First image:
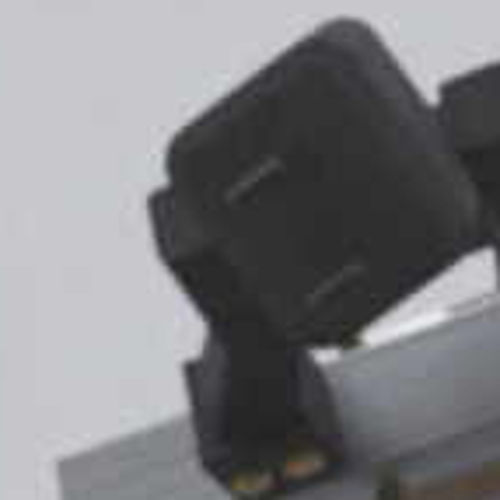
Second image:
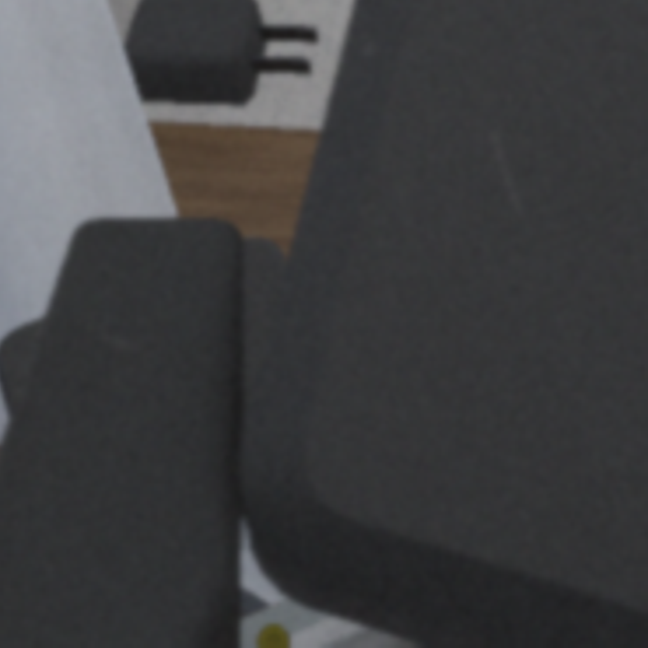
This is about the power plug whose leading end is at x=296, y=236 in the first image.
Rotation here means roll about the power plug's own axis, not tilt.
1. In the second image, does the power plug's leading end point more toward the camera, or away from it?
away
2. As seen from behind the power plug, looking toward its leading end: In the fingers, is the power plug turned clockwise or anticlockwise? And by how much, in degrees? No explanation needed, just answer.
16 degrees clockwise
